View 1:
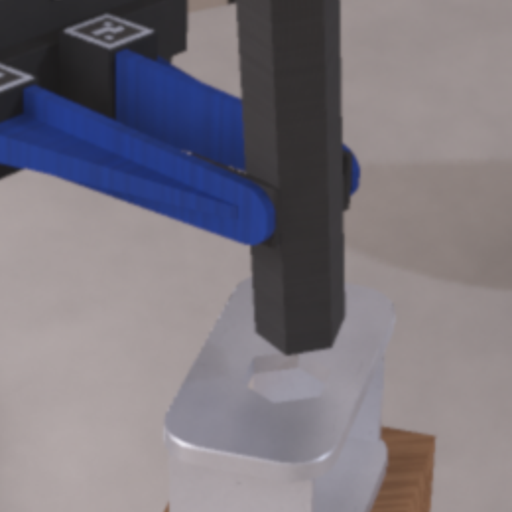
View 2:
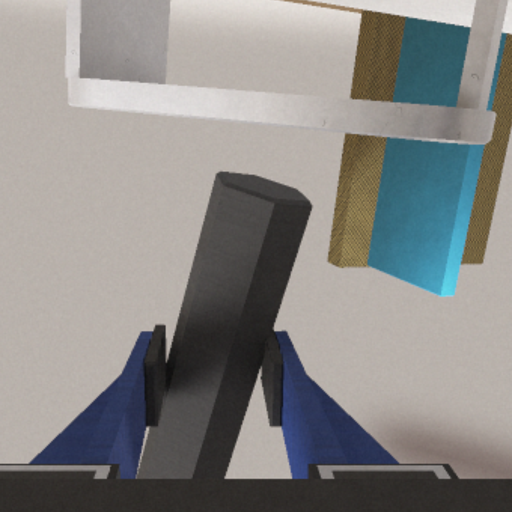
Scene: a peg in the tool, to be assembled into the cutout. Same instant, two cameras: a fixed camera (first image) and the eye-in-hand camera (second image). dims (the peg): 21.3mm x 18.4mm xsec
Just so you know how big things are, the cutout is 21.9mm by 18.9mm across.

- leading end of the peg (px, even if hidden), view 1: [300, 326]
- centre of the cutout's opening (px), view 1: [286, 376]
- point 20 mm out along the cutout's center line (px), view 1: [287, 304]
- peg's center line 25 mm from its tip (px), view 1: [297, 246]
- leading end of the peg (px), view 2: [264, 185]
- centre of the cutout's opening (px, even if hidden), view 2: [253, 120]
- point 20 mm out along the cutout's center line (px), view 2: [243, 222]
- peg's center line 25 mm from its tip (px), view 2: [231, 297]
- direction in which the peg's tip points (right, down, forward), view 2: [0.25, -0.90, -0.36]
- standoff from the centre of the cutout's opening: 12.4 mm
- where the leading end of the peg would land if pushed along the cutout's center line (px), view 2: [271, 122]
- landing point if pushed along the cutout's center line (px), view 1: [299, 371]

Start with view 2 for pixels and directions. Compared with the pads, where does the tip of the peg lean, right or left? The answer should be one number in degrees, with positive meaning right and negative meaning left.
15

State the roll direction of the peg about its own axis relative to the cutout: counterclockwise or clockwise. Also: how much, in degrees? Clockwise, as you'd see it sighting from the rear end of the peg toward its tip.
2° clockwise

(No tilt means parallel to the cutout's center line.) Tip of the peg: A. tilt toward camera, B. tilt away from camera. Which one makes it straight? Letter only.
B

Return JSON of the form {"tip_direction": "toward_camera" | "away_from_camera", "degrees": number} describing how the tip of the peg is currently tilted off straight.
{"tip_direction": "toward_camera", "degrees": 4}

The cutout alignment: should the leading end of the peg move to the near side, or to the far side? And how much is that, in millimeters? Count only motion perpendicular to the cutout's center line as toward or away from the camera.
1.2 mm to the near side

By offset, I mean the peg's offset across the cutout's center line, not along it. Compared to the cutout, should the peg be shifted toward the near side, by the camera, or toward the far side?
Toward the near side, 1.2 mm.

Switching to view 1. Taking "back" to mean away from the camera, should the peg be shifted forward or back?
forward
